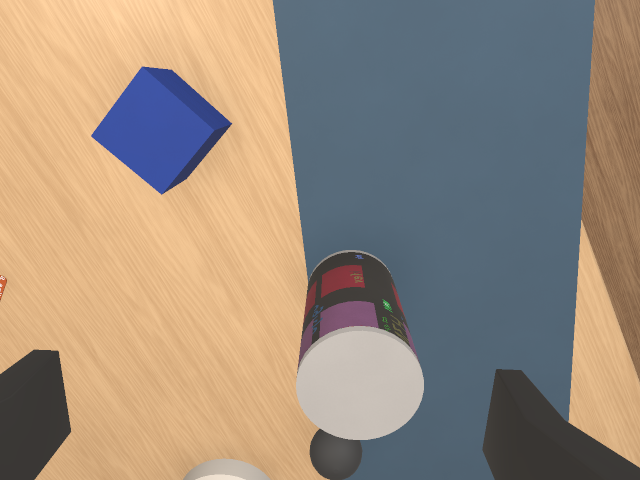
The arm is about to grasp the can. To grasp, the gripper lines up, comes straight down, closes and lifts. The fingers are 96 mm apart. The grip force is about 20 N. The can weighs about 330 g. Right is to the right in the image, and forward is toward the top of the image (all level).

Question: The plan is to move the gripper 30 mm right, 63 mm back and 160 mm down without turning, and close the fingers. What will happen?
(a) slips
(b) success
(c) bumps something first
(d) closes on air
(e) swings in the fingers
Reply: b
